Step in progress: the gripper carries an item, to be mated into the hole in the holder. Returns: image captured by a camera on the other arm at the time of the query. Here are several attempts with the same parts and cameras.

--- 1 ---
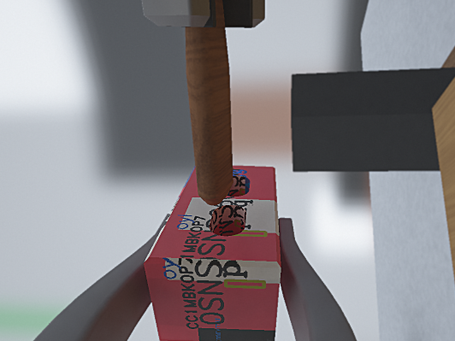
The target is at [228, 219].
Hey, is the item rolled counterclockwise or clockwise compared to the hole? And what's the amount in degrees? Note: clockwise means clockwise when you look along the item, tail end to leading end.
Clockwise, 18 degrees

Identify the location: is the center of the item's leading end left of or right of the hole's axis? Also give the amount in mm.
Left, 3.6 mm

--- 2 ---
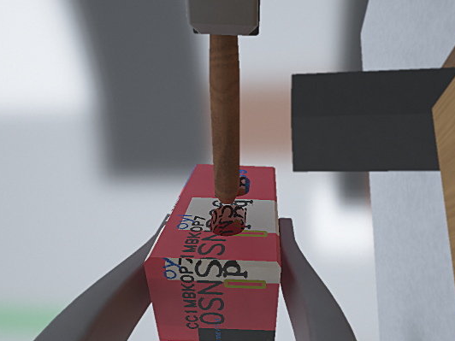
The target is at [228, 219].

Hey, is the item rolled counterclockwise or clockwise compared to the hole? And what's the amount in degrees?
0 degrees

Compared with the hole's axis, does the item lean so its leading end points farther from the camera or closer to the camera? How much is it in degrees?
0 degrees

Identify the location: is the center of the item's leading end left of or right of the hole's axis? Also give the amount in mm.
0.0 mm

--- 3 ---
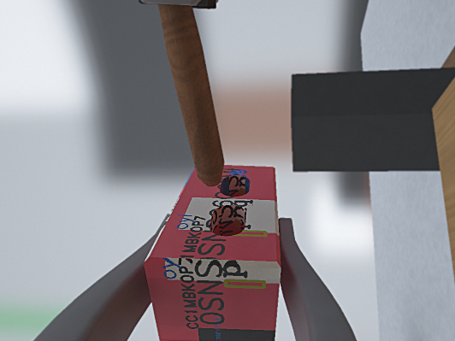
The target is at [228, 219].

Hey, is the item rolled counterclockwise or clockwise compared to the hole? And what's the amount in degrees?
0 degrees

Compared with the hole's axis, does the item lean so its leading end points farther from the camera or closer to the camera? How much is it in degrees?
Farther, 1 degree

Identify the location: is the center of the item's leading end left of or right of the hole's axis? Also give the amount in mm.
Left, 4.4 mm

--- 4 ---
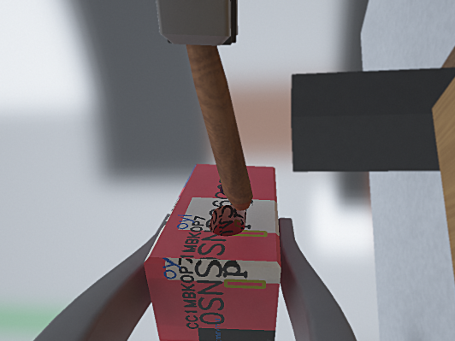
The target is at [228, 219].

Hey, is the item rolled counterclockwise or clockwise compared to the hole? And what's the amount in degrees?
Counterclockwise, 22 degrees

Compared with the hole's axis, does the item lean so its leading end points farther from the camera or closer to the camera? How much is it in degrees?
Closer, 3 degrees

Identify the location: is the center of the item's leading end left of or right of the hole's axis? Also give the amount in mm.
Right, 4.1 mm

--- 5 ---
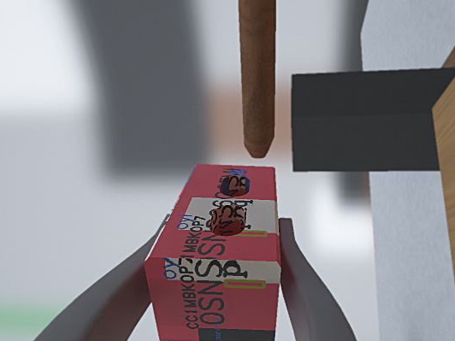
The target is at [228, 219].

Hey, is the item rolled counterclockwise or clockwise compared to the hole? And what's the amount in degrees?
Clockwise, 12 degrees

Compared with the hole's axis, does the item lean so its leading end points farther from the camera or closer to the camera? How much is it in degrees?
Farther, 2 degrees

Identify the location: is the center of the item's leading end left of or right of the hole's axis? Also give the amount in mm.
Right, 10.3 mm

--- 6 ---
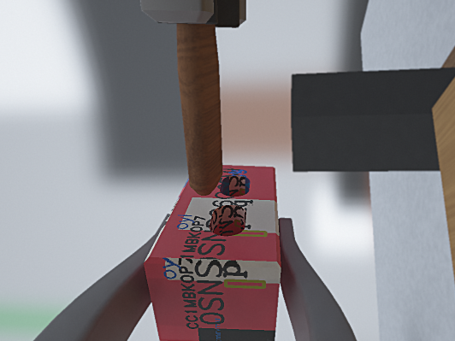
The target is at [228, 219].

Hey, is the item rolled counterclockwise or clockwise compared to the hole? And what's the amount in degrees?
Clockwise, 16 degrees

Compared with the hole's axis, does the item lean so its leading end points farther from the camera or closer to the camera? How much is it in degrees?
Farther, 3 degrees

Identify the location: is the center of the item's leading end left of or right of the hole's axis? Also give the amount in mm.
Left, 6.8 mm

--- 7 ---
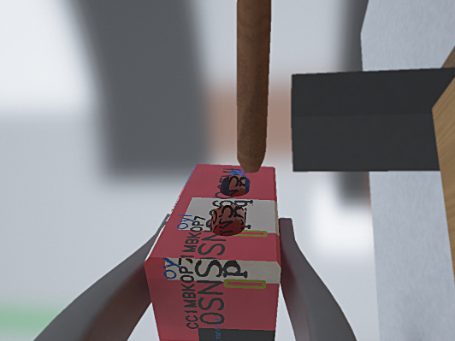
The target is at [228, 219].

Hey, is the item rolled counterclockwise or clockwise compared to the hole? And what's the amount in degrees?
Clockwise, 4 degrees

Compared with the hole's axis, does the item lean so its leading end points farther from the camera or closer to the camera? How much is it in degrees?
Closer, 3 degrees

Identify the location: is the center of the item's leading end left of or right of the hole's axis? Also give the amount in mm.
Right, 7.5 mm

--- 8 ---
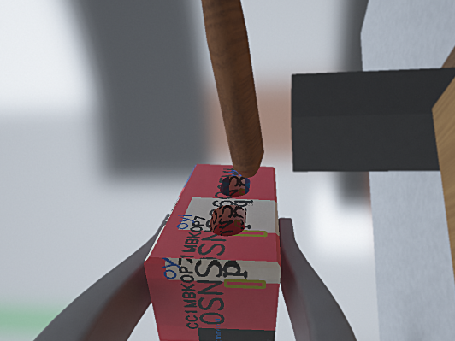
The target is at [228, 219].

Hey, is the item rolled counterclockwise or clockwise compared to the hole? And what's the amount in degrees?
Clockwise, 15 degrees

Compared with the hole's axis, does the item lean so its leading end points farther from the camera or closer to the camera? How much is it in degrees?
Farther, 3 degrees

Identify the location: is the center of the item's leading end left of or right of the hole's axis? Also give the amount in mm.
Right, 7.6 mm
